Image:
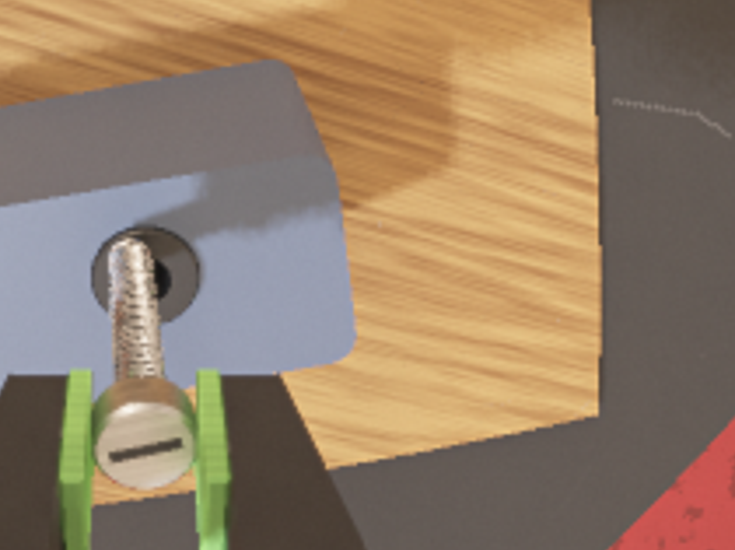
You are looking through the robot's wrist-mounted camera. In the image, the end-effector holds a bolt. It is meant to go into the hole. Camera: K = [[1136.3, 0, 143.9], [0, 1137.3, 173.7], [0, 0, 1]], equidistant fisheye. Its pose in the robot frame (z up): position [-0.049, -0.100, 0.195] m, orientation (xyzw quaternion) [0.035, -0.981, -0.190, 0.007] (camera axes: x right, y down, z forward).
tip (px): x=129, y=257
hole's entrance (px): x=145, y=280
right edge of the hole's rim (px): x=171, y=281
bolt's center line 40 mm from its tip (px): x=144, y=431
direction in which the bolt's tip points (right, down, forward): [-0.05, -0.40, 0.92]
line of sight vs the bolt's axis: 28 deg
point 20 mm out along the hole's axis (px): x=145, y=354
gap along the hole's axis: 2.3 mm
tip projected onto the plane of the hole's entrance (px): x=130, y=250
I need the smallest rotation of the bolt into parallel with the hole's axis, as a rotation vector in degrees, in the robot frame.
[1, 3, 0]
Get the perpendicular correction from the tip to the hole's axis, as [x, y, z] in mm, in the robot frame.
[-2.5, 4.6, 0.0]
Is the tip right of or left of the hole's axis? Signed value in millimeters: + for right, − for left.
-2.2
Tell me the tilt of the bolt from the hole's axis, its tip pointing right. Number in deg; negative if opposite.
-3
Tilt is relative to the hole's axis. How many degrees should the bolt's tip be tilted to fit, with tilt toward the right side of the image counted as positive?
3°
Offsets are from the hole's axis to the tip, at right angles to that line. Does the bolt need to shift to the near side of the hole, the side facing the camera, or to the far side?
far
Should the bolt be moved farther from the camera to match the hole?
Yes
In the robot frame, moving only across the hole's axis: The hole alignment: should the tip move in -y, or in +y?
+y
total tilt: 3 deg
